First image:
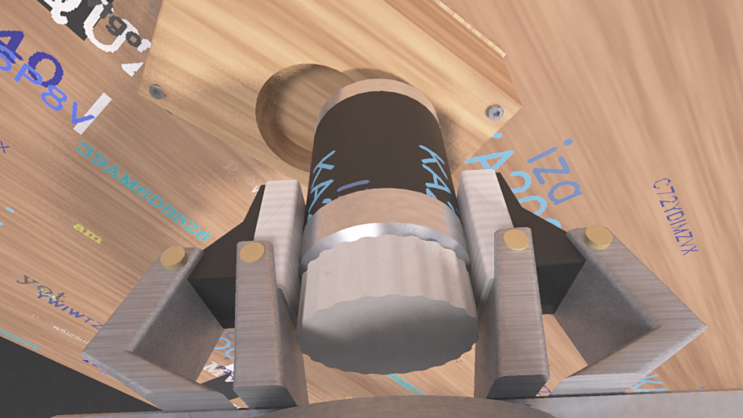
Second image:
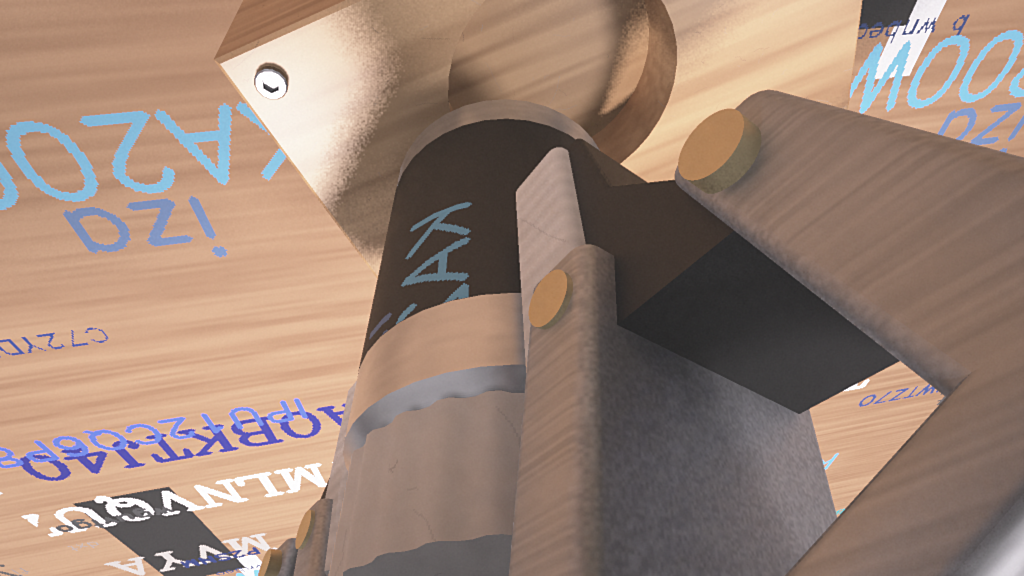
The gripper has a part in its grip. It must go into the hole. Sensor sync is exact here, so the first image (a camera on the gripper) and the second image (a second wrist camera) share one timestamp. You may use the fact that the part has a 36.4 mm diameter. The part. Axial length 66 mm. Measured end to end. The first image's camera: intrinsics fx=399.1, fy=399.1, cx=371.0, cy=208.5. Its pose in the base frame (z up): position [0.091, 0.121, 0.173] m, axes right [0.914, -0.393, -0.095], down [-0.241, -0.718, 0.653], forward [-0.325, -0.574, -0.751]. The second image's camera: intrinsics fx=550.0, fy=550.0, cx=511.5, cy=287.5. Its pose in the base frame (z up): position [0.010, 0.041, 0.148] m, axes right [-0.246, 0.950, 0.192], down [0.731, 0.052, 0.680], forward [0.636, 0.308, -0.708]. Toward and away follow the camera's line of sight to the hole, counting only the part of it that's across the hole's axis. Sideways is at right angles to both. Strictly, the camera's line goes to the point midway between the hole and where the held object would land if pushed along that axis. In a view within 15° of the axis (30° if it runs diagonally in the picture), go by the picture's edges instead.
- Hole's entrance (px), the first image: (316, 124)
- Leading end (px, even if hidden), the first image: (377, 130)
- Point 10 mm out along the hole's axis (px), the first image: (309, 141)
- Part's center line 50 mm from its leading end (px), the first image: (384, 271)
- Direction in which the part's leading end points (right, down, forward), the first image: [-0.02, -0.74, 0.67]
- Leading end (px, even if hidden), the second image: (503, 191)
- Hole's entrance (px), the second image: (564, 89)
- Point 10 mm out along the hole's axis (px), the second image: (582, 118)
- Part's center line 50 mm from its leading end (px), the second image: (512, 452)
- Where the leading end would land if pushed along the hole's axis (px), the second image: (500, 180)
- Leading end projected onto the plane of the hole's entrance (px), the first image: (378, 124)

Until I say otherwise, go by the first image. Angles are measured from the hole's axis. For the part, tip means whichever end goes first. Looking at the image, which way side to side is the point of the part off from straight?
Left

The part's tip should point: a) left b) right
b

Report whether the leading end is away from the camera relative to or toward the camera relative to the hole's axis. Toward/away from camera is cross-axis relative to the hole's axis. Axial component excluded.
Toward

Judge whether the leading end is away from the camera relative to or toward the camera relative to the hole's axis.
Toward

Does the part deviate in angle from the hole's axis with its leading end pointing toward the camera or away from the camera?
Toward

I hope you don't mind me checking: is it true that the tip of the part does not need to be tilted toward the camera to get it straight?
Yes

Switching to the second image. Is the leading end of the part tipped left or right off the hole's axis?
Right

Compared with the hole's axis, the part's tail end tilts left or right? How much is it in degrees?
Left, 9°
